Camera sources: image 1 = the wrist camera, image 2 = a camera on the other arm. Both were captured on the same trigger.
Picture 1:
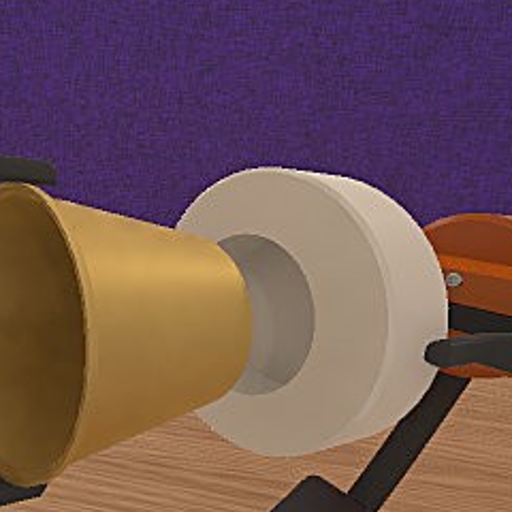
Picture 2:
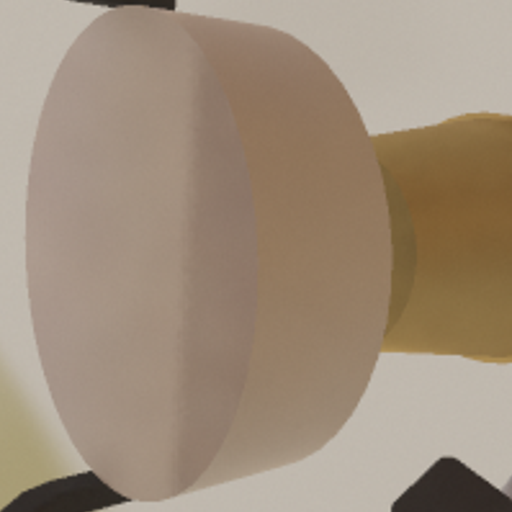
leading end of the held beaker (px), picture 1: (183, 319)
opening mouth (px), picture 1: (242, 314)
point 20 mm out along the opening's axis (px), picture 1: (193, 317)
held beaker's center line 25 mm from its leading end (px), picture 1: (107, 324)
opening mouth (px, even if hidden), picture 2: (232, 230)
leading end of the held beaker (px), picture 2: (331, 245)
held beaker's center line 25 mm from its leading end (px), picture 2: (408, 240)
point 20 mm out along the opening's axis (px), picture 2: (309, 227)
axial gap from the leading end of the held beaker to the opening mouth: 28 mm
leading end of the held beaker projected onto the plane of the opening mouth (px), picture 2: (227, 251)
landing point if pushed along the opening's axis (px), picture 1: (255, 314)

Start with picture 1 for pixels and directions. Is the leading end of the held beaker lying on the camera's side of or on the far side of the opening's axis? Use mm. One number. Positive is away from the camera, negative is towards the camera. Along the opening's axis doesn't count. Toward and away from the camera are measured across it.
-5

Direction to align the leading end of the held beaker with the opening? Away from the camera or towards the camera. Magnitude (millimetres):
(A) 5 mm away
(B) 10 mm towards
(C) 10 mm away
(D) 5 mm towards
A

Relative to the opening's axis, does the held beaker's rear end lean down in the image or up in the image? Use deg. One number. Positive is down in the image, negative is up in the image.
0
